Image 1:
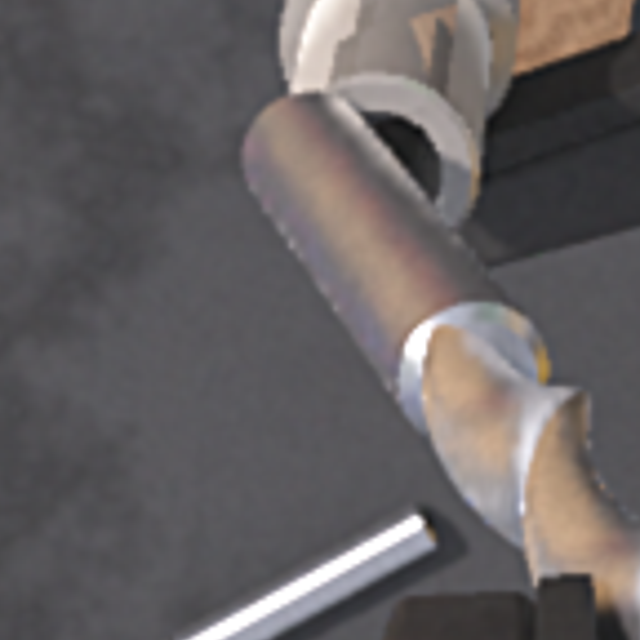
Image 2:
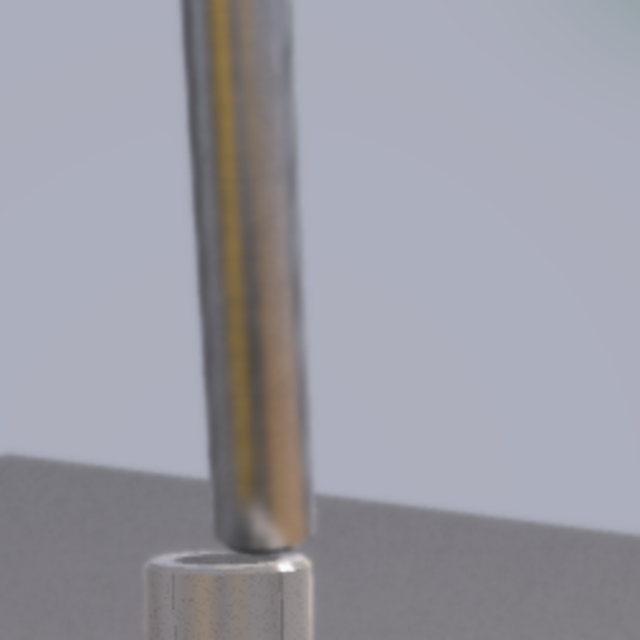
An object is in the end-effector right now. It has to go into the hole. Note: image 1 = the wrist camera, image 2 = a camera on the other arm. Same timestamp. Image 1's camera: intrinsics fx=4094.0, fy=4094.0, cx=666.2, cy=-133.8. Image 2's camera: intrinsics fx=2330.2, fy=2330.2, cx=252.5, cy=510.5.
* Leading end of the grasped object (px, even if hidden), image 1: [303, 150]

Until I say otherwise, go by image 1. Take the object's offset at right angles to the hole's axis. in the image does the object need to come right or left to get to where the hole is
right

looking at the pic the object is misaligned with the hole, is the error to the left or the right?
to the left
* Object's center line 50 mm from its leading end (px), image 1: [551, 478]
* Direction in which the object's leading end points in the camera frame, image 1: [-0.29, -0.21, 0.93]

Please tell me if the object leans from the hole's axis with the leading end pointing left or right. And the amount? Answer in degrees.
Left, 15 degrees

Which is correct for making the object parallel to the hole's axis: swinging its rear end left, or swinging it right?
Left
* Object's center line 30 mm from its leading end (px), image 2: [240, 88]
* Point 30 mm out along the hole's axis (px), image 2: [217, 92]
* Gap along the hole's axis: 1 mm
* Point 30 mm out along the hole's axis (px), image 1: [339, 386]
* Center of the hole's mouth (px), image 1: [376, 173]

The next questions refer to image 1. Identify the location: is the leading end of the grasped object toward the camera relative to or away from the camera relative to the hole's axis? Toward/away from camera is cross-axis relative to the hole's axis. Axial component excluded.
Toward

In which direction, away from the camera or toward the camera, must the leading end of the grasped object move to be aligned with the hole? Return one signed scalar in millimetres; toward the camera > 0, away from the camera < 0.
-1
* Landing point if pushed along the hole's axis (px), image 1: [305, 145]

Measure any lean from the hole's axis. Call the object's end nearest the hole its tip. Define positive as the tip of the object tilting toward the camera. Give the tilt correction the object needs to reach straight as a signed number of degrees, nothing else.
6

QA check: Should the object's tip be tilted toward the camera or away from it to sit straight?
The tip should be tilted 6° toward the camera.
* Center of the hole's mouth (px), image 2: [227, 559]
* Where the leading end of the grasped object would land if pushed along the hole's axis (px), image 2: [265, 553]
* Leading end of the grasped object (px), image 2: [265, 539]
